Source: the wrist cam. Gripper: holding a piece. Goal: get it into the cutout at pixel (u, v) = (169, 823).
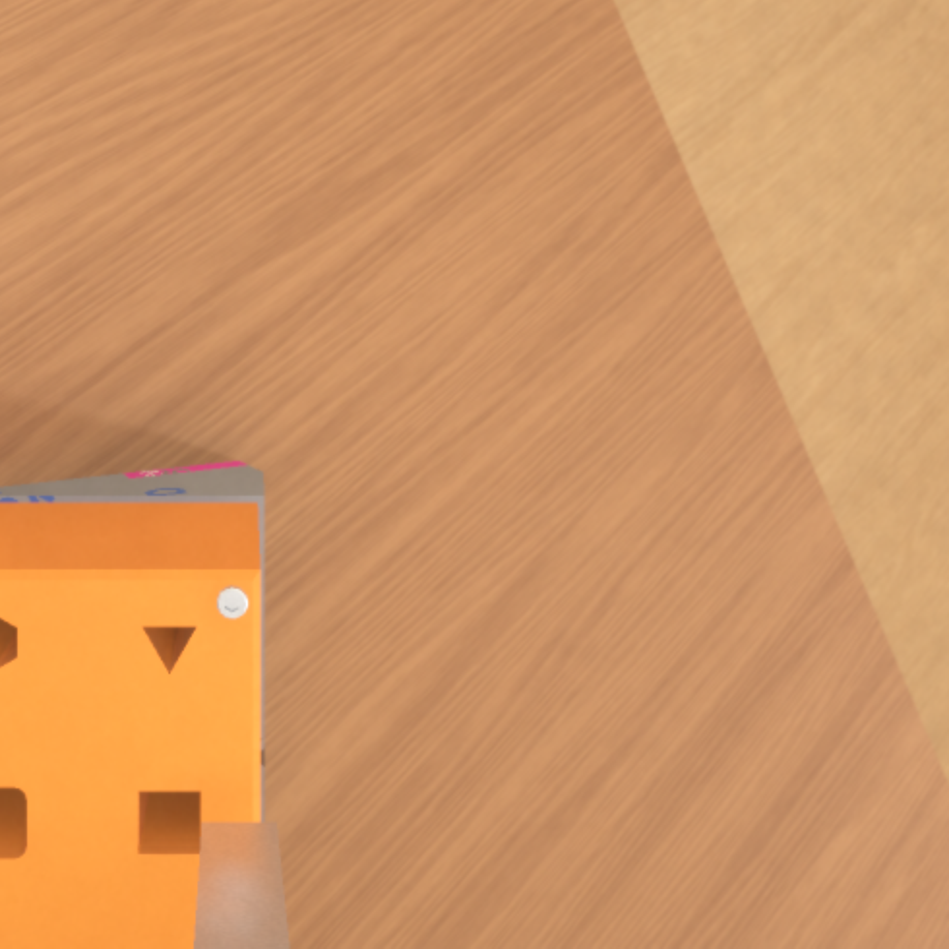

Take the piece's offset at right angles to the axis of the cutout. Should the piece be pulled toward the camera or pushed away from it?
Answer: pushed

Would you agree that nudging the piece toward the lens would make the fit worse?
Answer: Yes

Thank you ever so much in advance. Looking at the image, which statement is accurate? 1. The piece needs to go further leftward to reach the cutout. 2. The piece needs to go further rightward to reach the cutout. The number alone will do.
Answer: 1

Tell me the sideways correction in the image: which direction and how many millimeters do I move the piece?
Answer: Left, 13 mm

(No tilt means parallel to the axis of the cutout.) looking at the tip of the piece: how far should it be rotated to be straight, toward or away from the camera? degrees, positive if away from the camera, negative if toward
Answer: -8°

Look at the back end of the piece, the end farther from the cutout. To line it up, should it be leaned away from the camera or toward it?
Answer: Away
